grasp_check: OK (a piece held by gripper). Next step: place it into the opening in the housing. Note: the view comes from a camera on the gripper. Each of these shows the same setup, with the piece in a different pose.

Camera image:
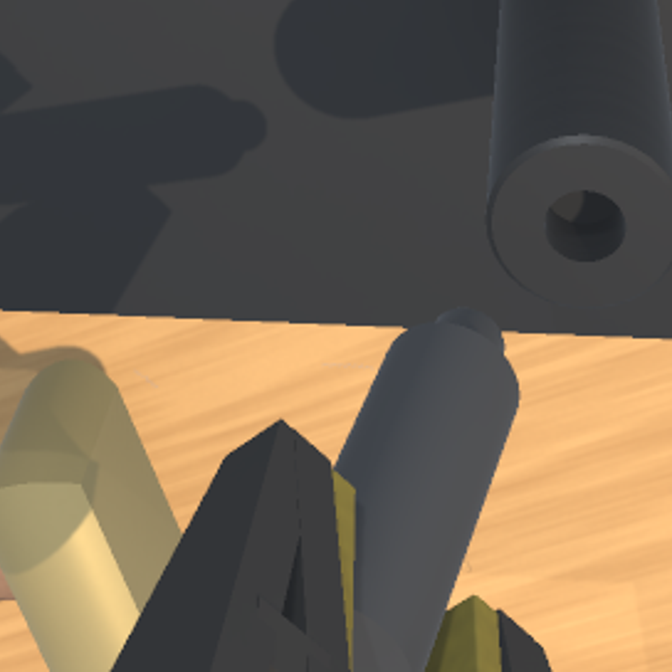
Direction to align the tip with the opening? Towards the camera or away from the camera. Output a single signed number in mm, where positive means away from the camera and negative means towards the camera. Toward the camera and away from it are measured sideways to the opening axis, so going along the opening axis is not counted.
-7.0
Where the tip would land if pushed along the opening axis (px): x=470, y=313
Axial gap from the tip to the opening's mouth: 2.8 mm

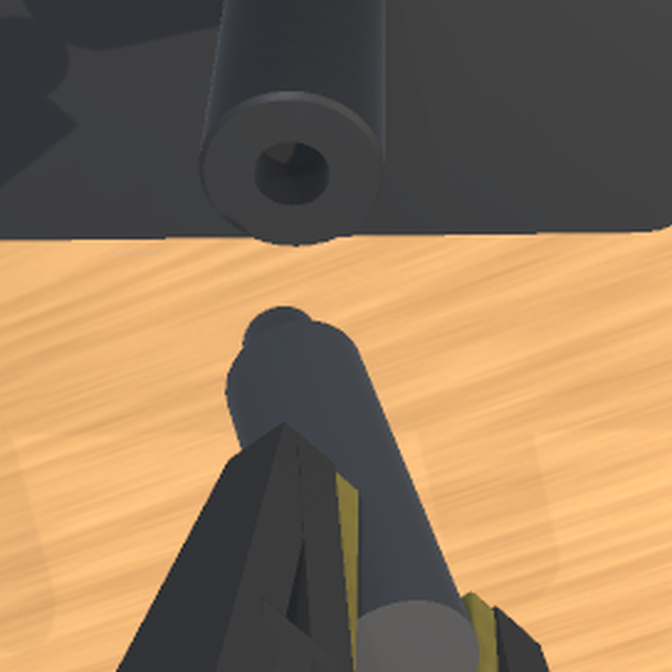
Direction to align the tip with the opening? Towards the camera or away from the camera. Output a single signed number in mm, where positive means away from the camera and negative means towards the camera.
-5.7
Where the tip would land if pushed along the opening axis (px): x=286, y=242
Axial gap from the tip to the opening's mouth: 9.6 mm

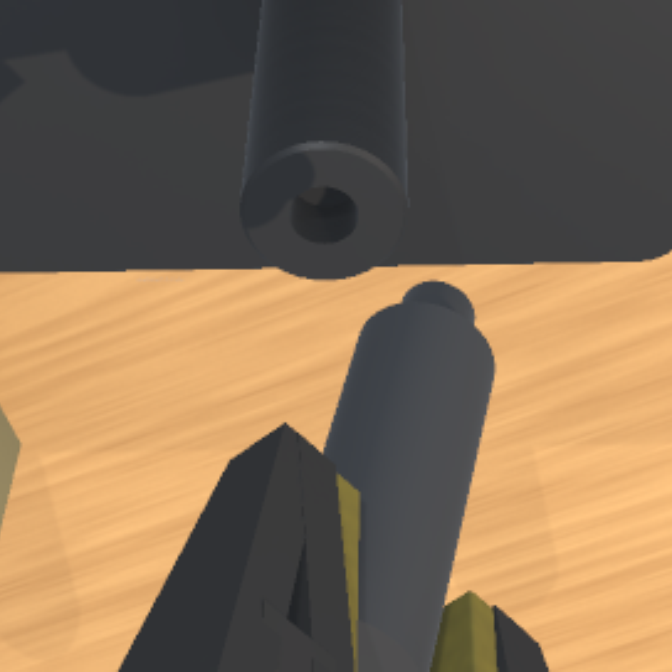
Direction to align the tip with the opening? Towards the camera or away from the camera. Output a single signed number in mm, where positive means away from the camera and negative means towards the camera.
6.4
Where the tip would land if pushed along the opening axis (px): x=429, y=143
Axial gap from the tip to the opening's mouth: 18.5 mm

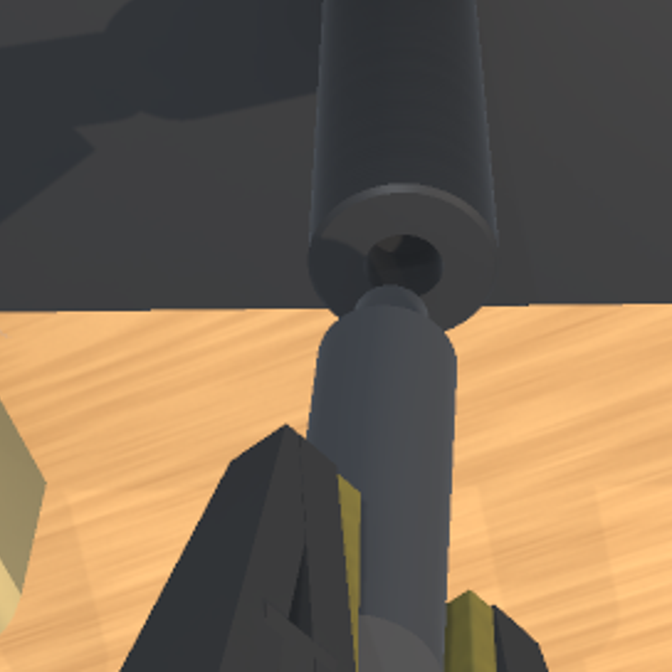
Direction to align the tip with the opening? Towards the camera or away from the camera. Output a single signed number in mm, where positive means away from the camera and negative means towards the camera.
-1.0
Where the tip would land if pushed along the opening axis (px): x=391, y=279
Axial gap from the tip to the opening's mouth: 3.5 mm
